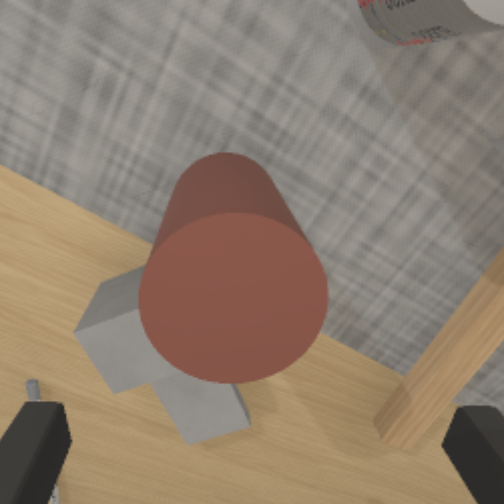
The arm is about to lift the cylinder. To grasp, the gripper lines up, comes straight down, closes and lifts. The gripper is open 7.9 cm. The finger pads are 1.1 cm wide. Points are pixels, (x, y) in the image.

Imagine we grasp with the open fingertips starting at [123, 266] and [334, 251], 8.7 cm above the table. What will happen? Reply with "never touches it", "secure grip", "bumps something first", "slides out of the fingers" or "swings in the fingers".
secure grip
